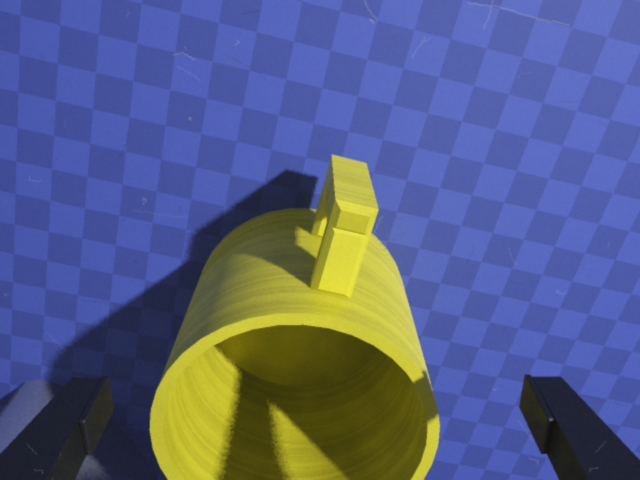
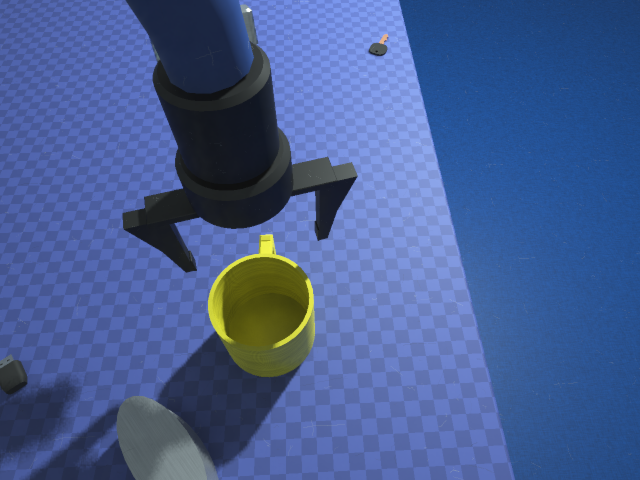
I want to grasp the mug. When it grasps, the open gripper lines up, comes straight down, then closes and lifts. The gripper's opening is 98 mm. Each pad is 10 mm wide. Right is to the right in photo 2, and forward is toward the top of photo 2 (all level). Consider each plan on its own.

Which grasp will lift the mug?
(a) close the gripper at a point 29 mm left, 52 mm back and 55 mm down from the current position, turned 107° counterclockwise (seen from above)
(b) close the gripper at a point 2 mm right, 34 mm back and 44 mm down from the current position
(b)

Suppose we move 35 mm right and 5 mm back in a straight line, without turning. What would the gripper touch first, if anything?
Nothing

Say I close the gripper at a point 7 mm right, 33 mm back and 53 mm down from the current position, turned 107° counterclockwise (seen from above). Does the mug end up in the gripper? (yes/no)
yes
